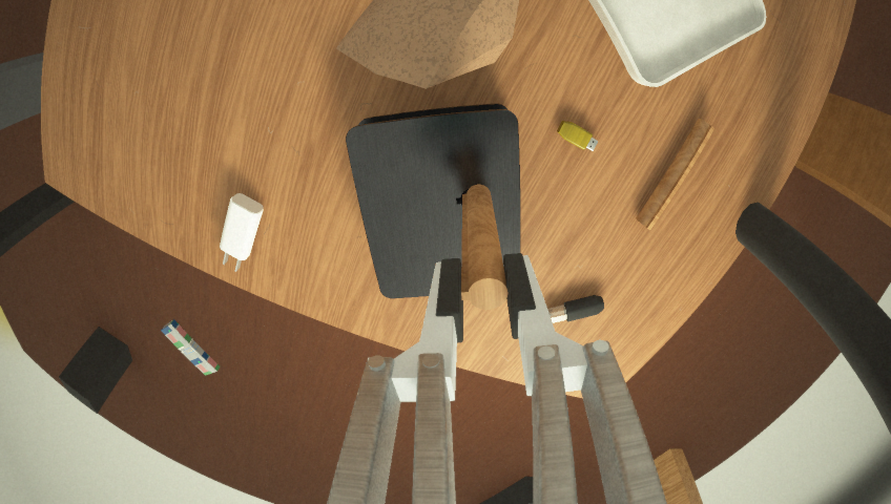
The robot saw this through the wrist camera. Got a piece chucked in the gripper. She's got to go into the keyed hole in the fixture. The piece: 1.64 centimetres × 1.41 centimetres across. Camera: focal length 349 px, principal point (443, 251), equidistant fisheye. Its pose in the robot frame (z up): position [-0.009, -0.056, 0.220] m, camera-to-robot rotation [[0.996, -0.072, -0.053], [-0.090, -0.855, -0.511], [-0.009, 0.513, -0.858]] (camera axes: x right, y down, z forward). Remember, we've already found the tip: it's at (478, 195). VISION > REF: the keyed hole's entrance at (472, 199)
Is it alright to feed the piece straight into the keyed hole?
Not yet. Swing the piece's rear end 2 degrees to the right, pivoting on its tip. Move the piece 4.0 mm to the left and 2.0 mm away from the viewer. Then slide it straight in.

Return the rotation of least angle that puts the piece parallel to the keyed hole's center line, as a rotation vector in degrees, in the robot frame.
[0, 2, 0]

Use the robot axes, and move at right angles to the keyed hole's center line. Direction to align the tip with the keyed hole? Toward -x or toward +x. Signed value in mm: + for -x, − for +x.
3.7

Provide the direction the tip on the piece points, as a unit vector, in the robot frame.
[0.04, 0.00, -1.00]

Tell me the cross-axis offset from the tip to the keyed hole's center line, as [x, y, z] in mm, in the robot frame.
[-3.7, -2.4, 0.0]

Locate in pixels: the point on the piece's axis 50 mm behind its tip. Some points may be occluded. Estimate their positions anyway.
(482, 237)

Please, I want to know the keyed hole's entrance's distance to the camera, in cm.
20.5 cm

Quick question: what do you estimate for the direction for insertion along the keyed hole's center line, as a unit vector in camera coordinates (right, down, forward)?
[0.01, -0.51, 0.86]

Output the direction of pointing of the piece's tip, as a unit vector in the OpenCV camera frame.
[0.05, -0.52, 0.85]

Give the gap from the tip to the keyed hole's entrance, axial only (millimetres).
0.5 mm

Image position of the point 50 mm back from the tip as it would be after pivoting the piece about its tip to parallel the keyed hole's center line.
(487, 237)

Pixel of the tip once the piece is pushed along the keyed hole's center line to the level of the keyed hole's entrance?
(478, 195)
